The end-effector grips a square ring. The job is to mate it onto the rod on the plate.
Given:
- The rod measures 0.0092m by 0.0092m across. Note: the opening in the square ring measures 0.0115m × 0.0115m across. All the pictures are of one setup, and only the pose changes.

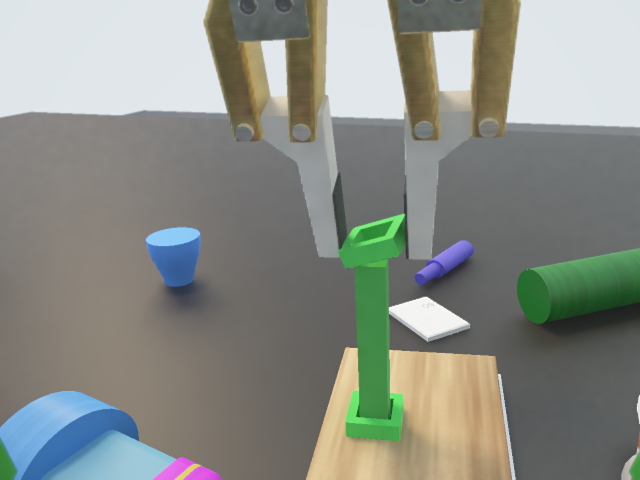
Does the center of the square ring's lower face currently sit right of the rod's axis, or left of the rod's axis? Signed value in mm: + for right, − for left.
2.3

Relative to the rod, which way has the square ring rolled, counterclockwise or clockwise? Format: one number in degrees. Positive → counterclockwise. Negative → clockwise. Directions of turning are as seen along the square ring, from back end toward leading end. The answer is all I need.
-9

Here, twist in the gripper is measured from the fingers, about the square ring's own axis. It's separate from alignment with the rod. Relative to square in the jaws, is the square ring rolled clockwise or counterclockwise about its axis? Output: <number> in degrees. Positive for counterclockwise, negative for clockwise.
-8

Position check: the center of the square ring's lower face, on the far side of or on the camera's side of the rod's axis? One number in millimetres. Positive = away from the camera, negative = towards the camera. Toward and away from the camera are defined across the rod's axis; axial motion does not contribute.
-0.3

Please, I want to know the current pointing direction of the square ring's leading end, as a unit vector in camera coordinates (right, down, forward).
[0.39, 0.88, 0.28]

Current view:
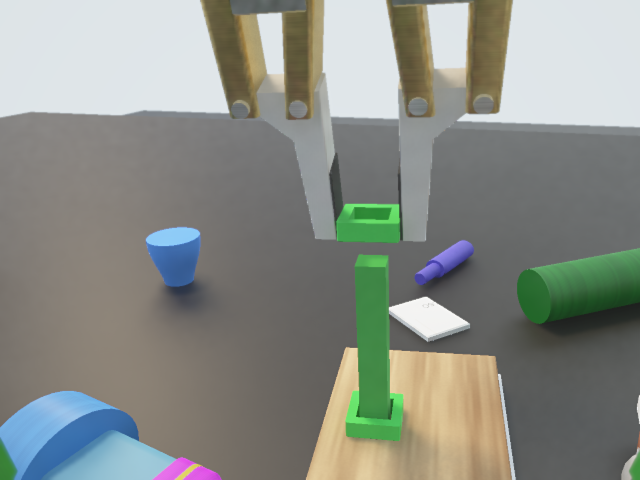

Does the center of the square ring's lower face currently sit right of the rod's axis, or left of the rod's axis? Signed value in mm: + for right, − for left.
0.0

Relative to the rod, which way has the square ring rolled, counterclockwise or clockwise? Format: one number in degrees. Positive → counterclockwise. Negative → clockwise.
0

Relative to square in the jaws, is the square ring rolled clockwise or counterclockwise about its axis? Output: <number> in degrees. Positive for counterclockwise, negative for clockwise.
0

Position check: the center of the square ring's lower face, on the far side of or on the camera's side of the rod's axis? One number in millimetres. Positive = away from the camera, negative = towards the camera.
0.0

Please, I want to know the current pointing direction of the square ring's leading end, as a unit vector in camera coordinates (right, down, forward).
[0.05, 0.94, 0.35]

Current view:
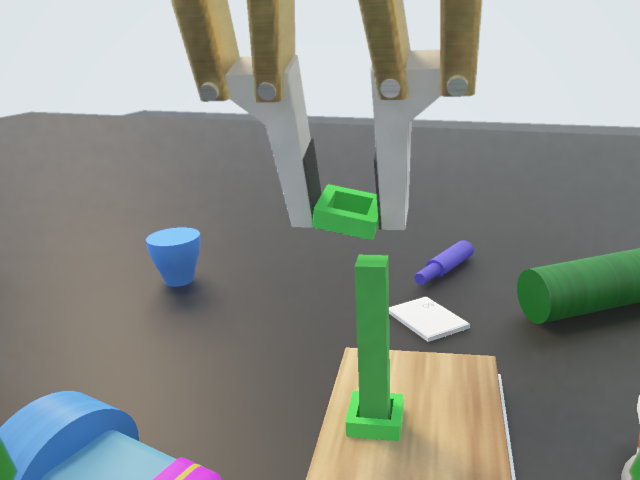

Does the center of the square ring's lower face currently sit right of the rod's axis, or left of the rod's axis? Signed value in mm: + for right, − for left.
-6.7

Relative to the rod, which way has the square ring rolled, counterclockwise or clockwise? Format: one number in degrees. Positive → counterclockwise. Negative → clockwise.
-2

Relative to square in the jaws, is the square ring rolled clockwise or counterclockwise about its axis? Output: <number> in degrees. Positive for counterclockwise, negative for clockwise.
-1

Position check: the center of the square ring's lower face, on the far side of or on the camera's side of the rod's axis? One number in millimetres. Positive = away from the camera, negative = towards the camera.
-2.7

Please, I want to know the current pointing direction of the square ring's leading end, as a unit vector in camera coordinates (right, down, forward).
[-0.12, 0.86, 0.50]

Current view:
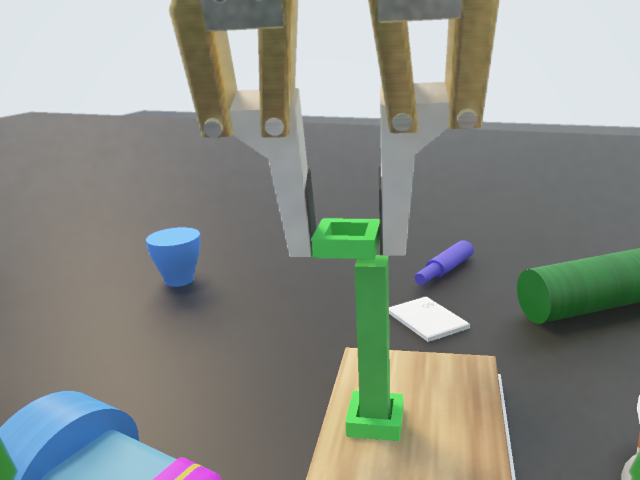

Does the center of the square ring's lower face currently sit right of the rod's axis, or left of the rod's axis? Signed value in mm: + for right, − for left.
-7.0

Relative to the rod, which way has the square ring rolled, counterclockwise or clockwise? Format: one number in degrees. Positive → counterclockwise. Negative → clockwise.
1

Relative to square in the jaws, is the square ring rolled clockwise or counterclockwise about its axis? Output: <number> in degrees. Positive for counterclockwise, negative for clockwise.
-6

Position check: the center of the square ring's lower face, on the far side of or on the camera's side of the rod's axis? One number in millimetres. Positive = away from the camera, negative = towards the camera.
-4.5

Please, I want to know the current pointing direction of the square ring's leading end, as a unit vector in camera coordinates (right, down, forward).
[0.05, 0.94, 0.35]

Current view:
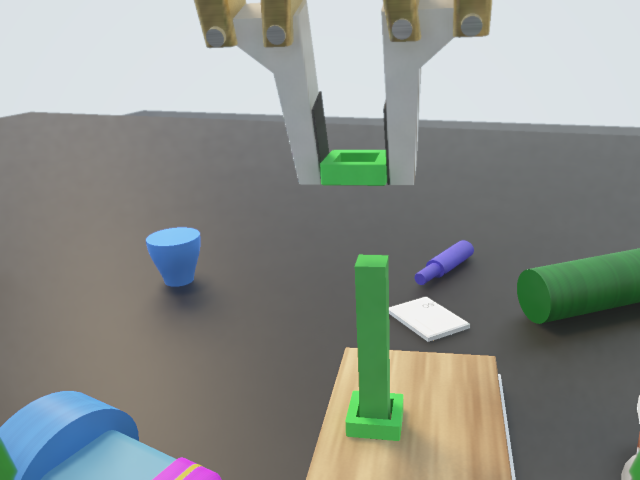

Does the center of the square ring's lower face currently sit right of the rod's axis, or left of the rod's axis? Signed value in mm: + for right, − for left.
-3.5

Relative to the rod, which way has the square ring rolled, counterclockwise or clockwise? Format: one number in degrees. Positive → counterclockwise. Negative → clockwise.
-1

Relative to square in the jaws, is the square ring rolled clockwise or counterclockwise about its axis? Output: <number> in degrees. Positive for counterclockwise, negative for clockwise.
0

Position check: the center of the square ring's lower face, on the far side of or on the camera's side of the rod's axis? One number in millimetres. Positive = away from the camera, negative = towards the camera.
-2.7

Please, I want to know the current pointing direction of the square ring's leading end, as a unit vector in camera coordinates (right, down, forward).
[0.05, 0.94, 0.35]

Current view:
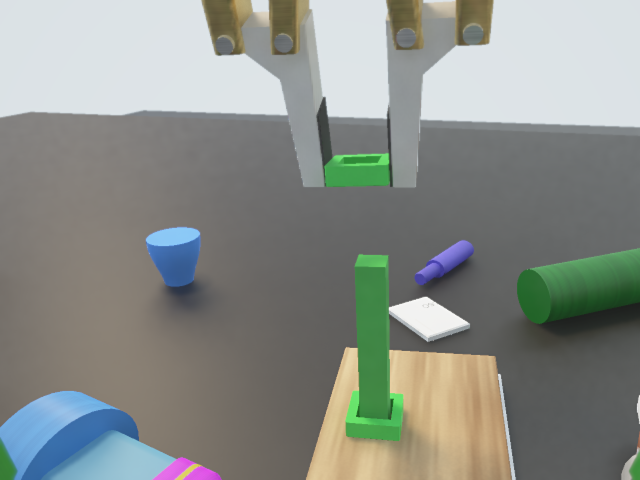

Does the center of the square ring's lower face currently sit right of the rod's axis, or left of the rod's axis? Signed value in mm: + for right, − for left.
-2.6

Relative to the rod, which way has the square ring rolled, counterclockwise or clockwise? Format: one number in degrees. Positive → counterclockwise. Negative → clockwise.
0

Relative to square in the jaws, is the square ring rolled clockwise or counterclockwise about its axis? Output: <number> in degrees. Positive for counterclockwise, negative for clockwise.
0

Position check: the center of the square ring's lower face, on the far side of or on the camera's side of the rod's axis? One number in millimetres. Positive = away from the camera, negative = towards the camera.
2.1

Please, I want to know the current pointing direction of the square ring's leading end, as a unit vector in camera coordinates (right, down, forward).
[0.07, 0.95, 0.30]
